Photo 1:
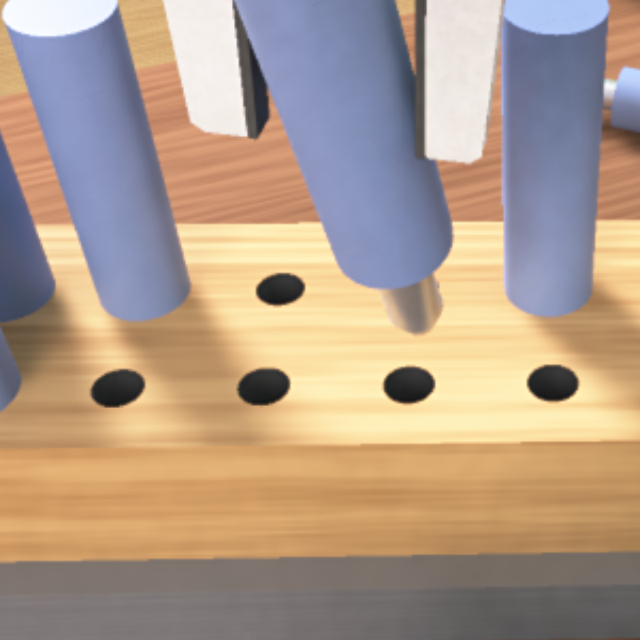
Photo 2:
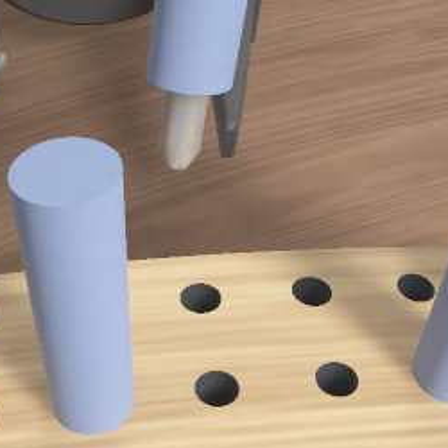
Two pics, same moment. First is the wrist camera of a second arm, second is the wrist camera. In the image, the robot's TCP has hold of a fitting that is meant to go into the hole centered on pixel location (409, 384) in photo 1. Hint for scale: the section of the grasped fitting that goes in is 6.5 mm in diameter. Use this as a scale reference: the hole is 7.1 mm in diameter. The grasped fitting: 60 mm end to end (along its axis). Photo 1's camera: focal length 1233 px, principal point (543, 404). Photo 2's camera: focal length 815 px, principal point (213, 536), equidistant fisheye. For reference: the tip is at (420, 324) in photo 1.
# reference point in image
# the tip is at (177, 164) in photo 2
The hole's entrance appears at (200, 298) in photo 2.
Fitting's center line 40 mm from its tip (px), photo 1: (336, 60)
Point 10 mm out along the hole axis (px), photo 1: (403, 331)
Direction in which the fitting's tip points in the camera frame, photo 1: [0.10, 0.53, 0.84]
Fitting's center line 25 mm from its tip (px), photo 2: (198, 18)
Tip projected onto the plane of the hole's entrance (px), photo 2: (175, 257)
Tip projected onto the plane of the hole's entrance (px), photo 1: (429, 442)
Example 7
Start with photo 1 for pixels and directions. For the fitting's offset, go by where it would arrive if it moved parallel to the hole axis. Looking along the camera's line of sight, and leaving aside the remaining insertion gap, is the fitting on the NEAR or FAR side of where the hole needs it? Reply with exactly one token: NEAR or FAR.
NEAR
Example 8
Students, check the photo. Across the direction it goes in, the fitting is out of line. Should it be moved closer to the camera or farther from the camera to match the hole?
Farther
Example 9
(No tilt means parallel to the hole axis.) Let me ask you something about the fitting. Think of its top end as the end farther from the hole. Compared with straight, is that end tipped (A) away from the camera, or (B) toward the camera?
B
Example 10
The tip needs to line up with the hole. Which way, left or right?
Left
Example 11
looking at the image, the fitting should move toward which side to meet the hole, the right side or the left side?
the left side
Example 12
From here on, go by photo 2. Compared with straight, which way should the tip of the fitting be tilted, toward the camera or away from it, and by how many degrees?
Away from the camera, 11°
